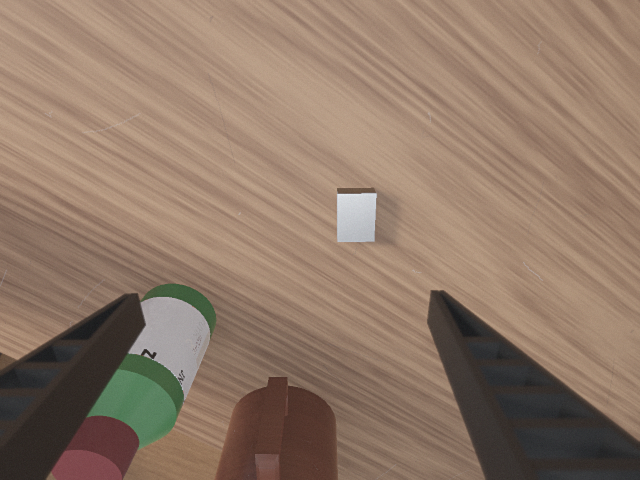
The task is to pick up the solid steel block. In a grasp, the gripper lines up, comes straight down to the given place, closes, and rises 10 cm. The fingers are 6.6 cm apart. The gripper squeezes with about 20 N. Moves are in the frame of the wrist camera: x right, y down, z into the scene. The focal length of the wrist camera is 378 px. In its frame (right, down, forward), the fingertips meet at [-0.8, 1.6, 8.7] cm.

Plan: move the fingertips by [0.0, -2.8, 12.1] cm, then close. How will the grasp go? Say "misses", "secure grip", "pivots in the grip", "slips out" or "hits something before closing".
hits something before closing

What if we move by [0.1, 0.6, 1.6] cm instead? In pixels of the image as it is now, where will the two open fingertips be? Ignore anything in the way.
[175, 319] and [416, 317]

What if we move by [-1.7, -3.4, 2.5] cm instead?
[125, 179] and [346, 175]

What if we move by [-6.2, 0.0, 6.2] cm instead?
[59, 280] and [225, 278]

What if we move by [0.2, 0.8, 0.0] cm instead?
[149, 344] and [436, 341]

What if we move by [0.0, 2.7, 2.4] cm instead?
[180, 386] and [404, 385]
